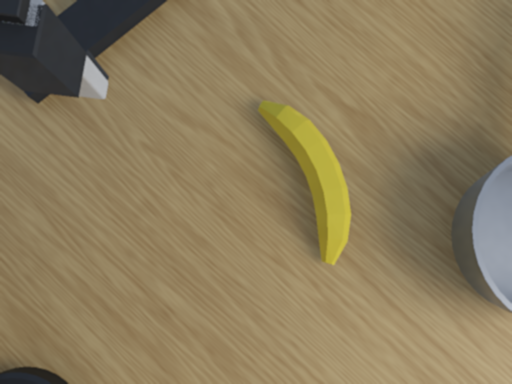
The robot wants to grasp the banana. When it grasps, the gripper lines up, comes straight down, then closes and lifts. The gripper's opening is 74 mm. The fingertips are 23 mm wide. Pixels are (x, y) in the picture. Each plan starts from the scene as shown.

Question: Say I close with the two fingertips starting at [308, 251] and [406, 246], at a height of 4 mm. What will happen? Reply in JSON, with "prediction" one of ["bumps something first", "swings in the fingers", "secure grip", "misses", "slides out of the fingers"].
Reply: {"prediction": "secure grip"}

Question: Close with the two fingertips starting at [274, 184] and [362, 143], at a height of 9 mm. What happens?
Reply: It's held firmly, and lifts cleanly.
